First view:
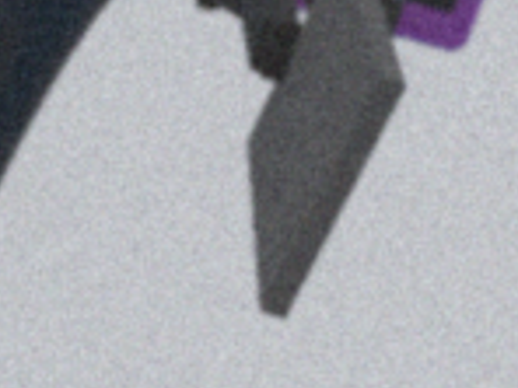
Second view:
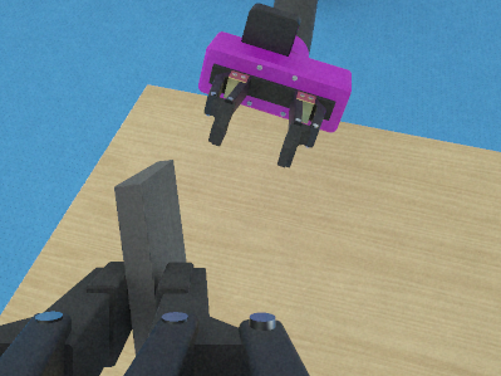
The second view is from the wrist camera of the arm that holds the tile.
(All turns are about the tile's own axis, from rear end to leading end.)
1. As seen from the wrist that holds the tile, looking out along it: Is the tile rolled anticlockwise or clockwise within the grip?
Anticlockwise
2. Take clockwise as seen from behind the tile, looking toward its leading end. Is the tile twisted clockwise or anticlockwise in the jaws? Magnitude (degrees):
8° anticlockwise
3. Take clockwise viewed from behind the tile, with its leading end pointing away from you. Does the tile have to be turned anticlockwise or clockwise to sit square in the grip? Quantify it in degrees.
8° clockwise
